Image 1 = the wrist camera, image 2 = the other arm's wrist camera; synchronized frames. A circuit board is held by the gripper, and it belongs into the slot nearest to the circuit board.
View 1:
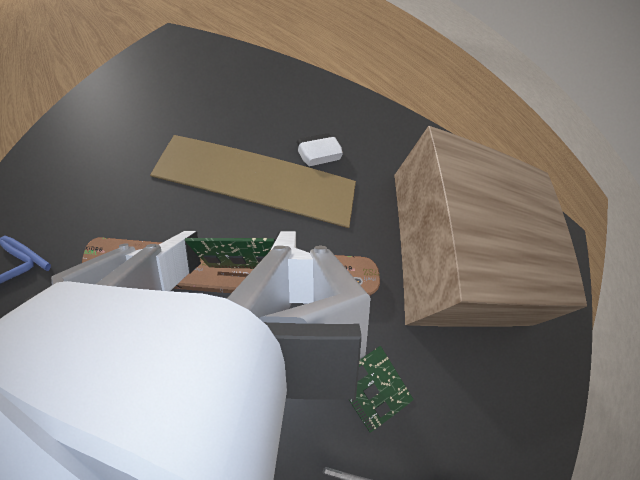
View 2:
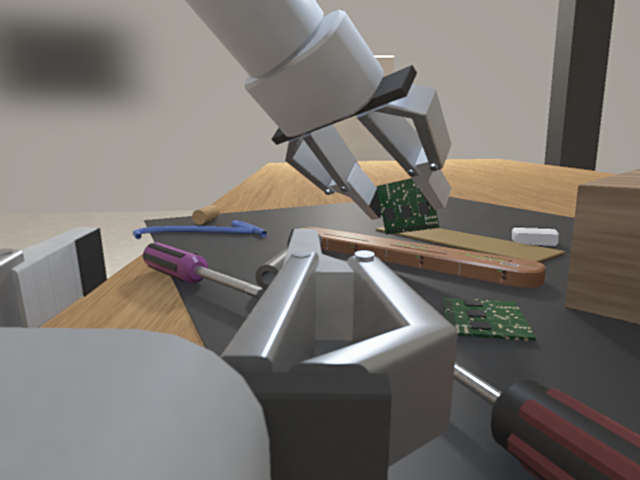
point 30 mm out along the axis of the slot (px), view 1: (255, 256)
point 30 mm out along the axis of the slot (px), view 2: (418, 205)
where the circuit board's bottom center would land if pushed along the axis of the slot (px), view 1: (245, 274)
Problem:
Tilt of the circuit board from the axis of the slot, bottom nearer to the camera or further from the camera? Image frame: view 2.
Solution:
nearer
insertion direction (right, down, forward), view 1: [-0.22, 0.42, 0.88]
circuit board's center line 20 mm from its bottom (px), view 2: (406, 202)
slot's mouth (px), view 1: (254, 275)
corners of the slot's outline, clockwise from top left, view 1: (217, 271), (290, 276), (290, 280), (217, 275)
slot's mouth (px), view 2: (417, 249)
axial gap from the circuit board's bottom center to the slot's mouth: 11.4 mm
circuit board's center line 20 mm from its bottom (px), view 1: (236, 253)
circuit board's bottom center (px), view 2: (411, 231)
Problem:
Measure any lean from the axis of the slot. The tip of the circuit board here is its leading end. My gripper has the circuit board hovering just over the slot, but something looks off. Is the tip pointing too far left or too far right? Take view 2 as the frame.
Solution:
Too far right.
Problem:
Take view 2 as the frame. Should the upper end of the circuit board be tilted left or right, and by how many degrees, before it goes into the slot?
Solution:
Right, 12 degrees
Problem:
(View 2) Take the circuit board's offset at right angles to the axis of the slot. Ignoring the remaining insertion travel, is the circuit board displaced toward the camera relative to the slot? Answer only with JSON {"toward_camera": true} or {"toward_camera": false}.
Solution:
{"toward_camera": false}
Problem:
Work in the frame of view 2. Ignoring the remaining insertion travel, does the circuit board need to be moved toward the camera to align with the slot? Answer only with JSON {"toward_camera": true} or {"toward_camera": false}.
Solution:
{"toward_camera": true}
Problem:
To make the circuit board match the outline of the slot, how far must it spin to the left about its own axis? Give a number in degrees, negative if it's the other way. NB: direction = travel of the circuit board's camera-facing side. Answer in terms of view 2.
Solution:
-2
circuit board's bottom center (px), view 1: (245, 267)
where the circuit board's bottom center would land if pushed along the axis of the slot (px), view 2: (411, 247)
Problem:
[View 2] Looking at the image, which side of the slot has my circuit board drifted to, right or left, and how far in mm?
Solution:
Left, 4.1 mm
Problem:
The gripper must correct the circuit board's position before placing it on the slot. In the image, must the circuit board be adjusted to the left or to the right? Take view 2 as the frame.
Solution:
To the right
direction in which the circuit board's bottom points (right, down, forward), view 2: [0.19, 0.98, 0.07]
